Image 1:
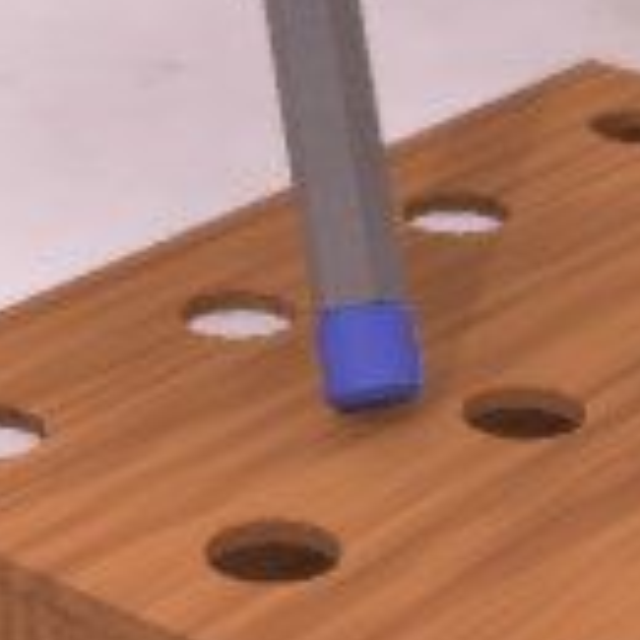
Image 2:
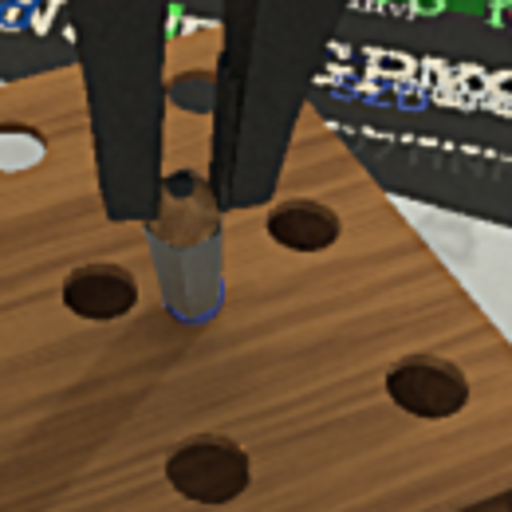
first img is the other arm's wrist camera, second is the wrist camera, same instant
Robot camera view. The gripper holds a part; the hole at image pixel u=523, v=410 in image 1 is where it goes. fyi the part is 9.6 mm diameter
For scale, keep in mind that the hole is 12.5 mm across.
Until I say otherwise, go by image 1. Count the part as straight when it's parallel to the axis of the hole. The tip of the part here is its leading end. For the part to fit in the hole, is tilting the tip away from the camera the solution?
Yes
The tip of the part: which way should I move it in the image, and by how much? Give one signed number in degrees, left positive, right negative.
10.5°
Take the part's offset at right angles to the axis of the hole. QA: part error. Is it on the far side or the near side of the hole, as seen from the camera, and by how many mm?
Near side, 4.3 mm
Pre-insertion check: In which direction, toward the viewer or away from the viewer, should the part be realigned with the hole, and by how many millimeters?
Away from the viewer, 4.3 mm
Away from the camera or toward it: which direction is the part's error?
Toward the camera.
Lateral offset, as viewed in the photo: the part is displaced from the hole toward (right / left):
Left
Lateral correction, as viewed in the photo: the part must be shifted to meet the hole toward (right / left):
Right
